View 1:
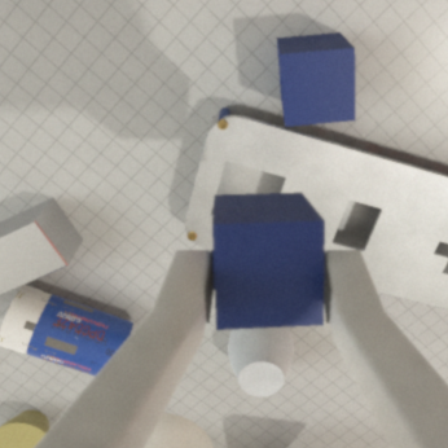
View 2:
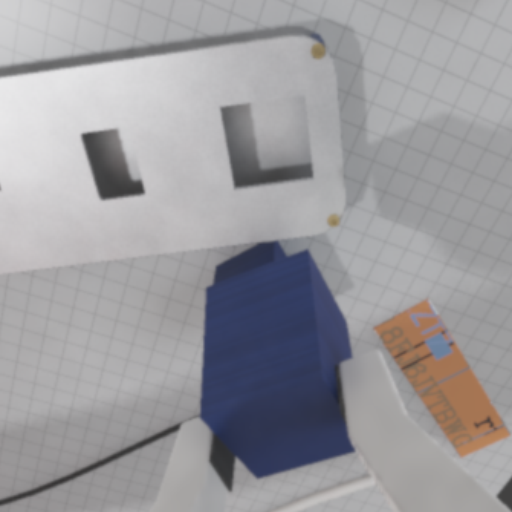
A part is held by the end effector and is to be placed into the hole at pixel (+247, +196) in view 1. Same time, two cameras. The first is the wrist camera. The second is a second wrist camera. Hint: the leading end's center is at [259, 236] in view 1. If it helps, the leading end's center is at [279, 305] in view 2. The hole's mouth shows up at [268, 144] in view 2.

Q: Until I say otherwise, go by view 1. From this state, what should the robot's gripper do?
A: Tilt the part's back end 3° to the left and 14° away from the viewer, pivoting on its leading end. Twist it 17° clockwise, as seen from its back end. Move the part 4.6 mm to the left and 19.8 mm away from the viewer. Then slide it straight in.
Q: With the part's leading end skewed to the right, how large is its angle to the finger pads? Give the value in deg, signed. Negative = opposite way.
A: -5
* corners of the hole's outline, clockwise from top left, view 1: [225, 160], [286, 177], [268, 230], [210, 215]
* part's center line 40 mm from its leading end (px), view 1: [269, 274]
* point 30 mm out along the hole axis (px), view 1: [246, 226]
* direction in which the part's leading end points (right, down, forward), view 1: [-0.08, -0.23, 0.97]
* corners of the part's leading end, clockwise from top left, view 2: [205, 287], [307, 248], [347, 321], [254, 353]
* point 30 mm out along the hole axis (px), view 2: [267, 173]
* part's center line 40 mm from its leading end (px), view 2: [286, 429]
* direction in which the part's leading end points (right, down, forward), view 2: [-0.05, -0.74, 0.67]
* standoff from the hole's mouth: 75.3 mm
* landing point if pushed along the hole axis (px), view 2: [278, 200]
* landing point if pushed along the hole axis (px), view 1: [258, 156]
